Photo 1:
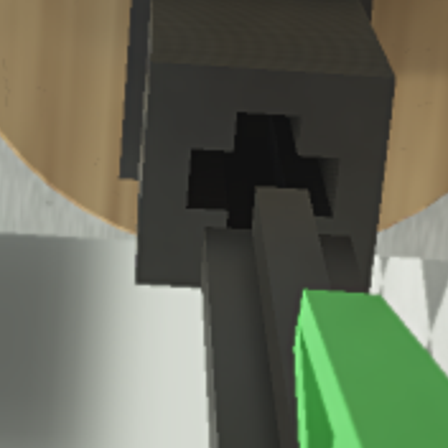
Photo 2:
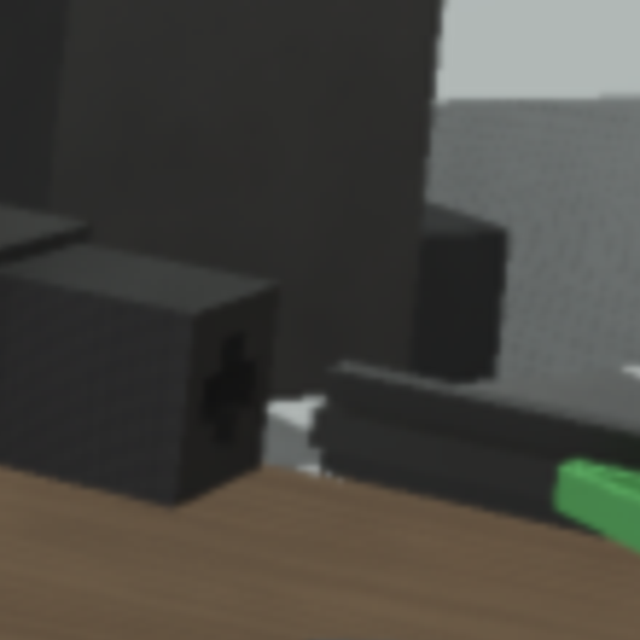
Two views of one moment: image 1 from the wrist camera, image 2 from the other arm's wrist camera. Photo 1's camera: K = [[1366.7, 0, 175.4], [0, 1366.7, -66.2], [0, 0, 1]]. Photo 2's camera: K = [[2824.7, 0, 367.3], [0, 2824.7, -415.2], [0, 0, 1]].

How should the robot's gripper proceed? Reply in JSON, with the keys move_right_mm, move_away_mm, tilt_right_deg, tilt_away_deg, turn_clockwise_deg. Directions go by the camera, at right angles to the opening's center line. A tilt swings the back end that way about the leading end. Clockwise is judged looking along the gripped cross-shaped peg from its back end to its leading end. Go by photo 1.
{"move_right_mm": 0.0, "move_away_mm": -0.1, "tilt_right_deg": 0, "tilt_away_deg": 0, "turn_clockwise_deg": 0}
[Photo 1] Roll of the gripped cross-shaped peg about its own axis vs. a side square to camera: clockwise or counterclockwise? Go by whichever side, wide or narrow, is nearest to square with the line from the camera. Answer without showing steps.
clockwise
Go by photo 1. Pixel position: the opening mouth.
[262, 183]
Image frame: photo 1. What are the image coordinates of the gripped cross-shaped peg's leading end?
[275, 254]
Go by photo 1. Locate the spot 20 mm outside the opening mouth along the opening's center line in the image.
[283, 306]
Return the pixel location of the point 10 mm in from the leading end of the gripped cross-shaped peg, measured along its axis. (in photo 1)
[286, 325]
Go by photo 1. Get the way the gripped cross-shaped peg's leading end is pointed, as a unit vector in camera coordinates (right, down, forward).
[-0.01, -0.25, 0.97]
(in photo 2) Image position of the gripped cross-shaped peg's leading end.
[332, 416]
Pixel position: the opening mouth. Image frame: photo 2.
[229, 392]
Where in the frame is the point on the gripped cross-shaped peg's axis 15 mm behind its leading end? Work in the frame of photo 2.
[464, 445]
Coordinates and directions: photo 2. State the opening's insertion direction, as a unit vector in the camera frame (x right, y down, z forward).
[-0.90, -0.08, 0.42]
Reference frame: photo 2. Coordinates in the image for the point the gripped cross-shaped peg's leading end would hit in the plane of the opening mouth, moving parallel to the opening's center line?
[228, 393]
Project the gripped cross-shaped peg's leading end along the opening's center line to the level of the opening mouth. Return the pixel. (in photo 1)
[263, 184]
